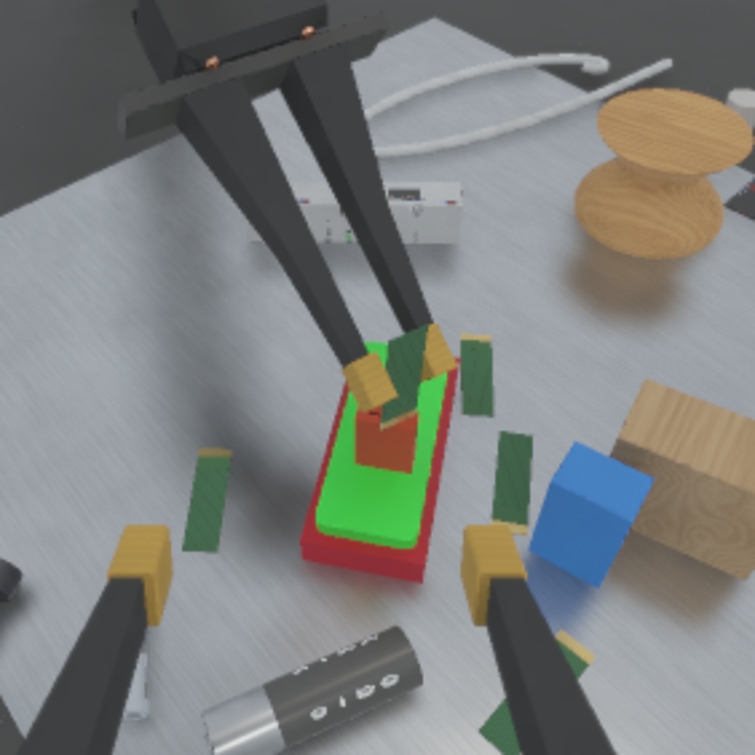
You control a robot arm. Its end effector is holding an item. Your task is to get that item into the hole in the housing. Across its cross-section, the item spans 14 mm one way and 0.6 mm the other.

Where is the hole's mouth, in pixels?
(387, 415)

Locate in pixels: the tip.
(397, 421)

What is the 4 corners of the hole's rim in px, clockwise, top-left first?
(367, 410), (407, 417), (407, 420), (366, 413)

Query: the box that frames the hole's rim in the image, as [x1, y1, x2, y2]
[366, 410, 407, 420]

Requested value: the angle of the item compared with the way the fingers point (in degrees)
57.6

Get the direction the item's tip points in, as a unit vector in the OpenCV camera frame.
[0.01, 0.61, 0.80]

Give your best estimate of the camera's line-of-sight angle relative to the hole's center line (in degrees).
37.6

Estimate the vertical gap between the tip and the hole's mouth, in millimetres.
1

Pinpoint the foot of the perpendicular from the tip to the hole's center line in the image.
(387, 412)

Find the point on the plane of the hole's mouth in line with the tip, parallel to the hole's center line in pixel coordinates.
(397, 424)

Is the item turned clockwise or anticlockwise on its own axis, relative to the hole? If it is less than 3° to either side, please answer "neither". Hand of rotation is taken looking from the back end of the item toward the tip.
Anticlockwise

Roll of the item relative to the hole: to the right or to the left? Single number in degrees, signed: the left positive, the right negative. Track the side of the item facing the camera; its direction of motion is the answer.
-39.6

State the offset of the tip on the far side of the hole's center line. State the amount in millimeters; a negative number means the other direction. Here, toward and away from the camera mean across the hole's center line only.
-4

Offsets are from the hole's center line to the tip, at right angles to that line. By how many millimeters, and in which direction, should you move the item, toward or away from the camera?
4 mm away from the camera

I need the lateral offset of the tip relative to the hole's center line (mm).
6
